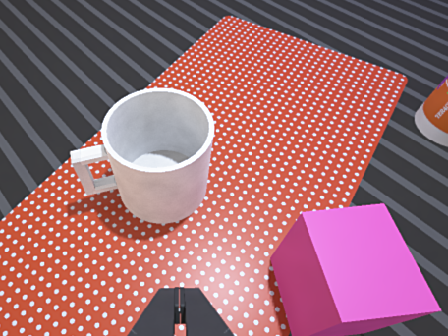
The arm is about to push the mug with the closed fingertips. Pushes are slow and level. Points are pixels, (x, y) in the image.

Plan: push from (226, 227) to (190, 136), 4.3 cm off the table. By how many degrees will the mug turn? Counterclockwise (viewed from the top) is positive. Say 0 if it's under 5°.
45

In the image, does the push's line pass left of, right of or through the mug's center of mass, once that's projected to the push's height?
Right of it

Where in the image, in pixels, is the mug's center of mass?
(154, 165)

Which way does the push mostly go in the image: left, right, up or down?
up
